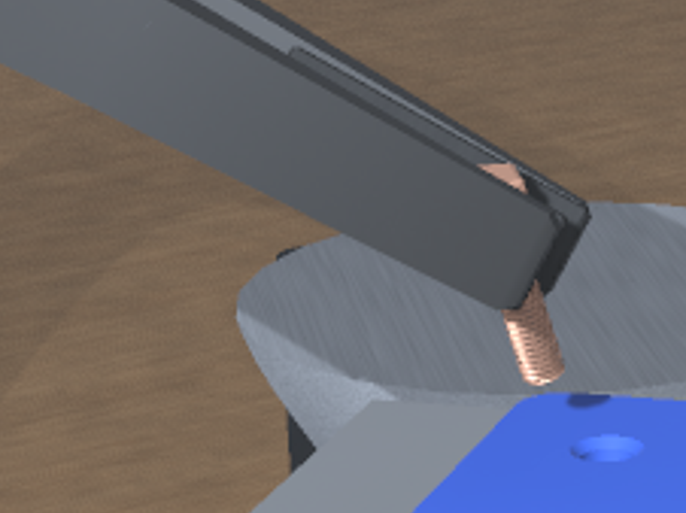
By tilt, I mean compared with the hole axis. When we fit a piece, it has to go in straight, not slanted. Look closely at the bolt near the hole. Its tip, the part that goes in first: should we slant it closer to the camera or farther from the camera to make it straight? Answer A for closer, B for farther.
A
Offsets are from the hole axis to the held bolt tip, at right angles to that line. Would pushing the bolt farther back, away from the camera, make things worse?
Yes
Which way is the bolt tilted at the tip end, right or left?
Right
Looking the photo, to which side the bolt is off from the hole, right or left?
Left
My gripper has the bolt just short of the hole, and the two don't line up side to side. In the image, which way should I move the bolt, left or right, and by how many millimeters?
Right, 6.6 mm
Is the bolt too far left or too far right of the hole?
left
